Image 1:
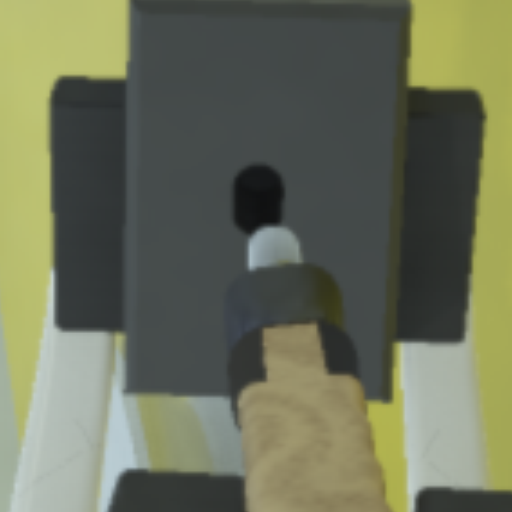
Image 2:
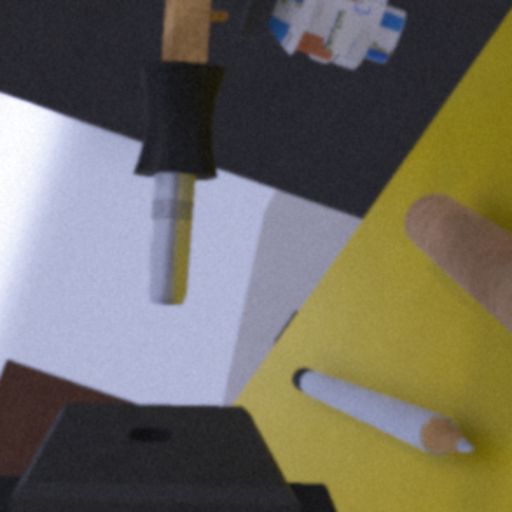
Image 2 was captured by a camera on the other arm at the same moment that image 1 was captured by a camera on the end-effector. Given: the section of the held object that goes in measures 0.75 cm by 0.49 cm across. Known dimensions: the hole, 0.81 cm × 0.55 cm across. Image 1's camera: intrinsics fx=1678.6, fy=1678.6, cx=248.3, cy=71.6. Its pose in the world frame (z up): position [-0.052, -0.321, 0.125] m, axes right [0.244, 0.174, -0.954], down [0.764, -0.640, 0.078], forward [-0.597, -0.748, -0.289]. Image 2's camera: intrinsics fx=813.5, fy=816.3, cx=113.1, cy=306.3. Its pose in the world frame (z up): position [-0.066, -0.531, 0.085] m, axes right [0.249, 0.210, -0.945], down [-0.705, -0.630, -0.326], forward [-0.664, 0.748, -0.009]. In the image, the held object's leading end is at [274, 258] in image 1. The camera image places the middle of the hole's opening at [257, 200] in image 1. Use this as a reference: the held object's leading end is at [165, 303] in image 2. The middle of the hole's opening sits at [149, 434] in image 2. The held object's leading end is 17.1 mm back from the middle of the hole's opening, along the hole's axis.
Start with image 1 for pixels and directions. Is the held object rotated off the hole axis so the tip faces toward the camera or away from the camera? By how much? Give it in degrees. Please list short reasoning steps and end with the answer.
Tip at [274, 258]
30 mm back along its center line: [295, 389]
If it were straight, that would be at [272, 391]
The difference has a component of 2.4 px toward the camera
At about 11.83 px/mm, that's 2.4 / 11.83 = 0.2 mm
Its back end leans asin(0.2 / 30) = 0° that way
So: 0°

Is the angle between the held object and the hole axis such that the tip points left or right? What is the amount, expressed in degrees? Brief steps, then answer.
Tip at [274, 258]
30 mm back along its center line: [295, 389]
If it were straight, that would be at [272, 391]
The difference has a component of 22.9 px right
At about 12.78 px/mm, that's 22.9 / 12.78 = 1.8 mm
Its back end leans asin(1.8 / 30) = 3° that way, so its tip points left
So: left, 3°

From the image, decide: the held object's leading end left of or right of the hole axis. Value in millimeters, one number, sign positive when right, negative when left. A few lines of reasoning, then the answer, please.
Tip at [274, 258], hole at [257, 200]
Gap along the axis ≈ 17.1 mm
Pushed straight in, it lands at [274, 202]
Its miss has a component of 17.0 px right
Scale that way ≈ 9.48 px/mm
Offset = 17.0 / 9.48 = 1.8 mm
So: 1.8
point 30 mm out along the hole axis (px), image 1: [253, 307]
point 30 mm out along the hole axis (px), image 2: [152, 200]
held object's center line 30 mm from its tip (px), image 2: [182, 63]
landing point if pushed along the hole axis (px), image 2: [163, 435]

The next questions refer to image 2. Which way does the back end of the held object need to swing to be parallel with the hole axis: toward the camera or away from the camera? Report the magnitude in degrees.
0°
